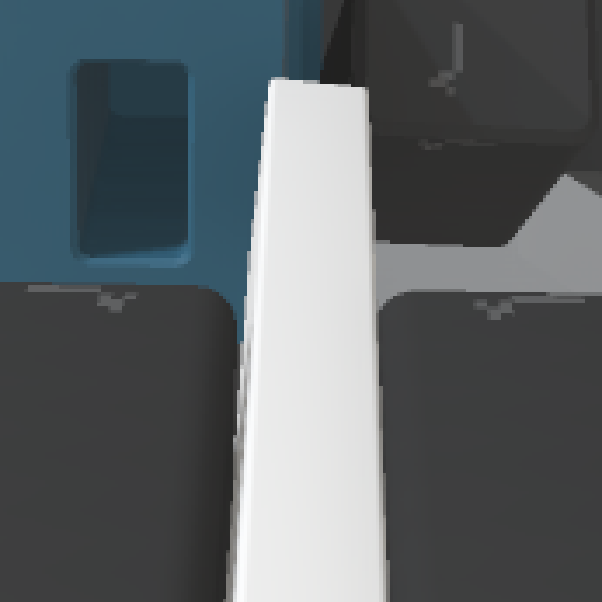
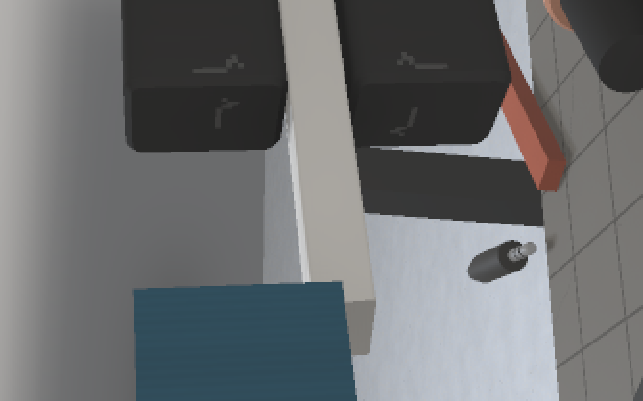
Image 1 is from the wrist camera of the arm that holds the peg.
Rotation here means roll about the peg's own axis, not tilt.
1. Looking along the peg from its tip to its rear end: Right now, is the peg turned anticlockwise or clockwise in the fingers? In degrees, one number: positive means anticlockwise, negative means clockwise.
+5
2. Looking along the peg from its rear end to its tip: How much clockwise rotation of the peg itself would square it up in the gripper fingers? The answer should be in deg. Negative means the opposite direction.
-5
